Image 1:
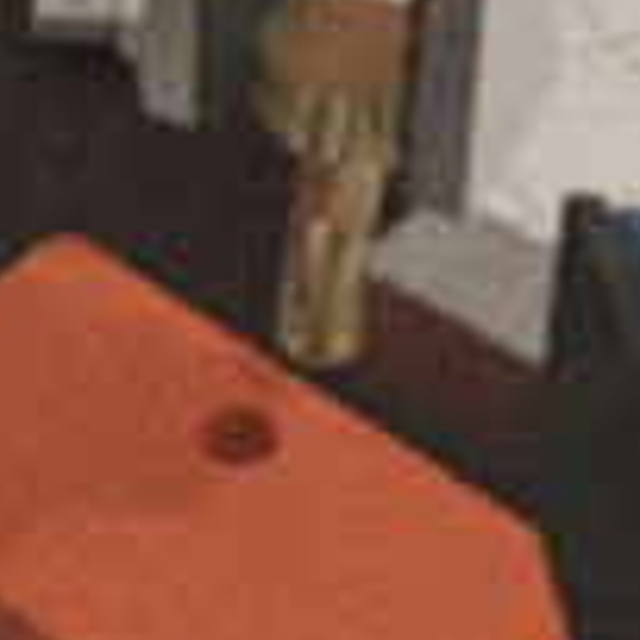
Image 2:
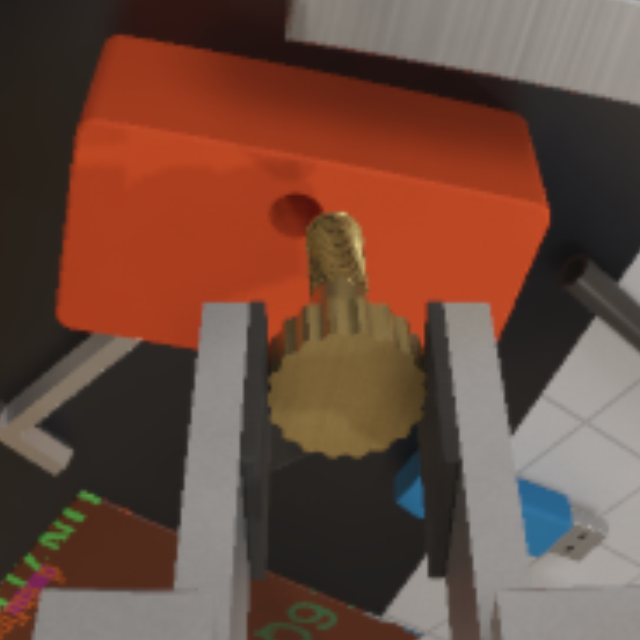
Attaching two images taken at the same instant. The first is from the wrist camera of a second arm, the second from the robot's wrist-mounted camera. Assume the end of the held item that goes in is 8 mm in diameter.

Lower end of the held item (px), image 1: [316, 338]
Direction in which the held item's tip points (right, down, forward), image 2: [-0.04, -0.61, 0.79]
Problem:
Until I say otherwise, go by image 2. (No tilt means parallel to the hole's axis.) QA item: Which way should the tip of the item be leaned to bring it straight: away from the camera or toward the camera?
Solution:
The tip should be leaned 5° toward the camera.
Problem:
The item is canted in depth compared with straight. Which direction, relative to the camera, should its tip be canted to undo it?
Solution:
Toward the camera
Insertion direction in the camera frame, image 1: [0.01, 0.81, 0.58]
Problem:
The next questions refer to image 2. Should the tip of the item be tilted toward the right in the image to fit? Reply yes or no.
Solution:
yes
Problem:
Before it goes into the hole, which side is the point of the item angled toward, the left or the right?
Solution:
It's angled toward the left.
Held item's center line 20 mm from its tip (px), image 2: [340, 316]
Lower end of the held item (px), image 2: [334, 233]
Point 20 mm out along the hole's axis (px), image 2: [293, 301]
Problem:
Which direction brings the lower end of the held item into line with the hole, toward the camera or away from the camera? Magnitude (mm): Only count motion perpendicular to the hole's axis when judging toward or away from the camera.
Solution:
6 mm away
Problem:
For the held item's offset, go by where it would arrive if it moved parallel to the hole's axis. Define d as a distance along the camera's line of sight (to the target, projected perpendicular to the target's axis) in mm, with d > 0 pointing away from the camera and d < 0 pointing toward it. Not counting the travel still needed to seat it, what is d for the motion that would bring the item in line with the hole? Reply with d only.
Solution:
6
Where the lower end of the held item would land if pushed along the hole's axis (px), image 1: [312, 421]
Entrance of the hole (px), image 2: [296, 216]
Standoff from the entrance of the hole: 12 mm
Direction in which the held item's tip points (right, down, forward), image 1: [-0.06, 0.85, 0.53]
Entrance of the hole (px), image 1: [238, 436]
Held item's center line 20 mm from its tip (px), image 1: [339, 181]
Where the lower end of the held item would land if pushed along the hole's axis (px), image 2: [333, 185]
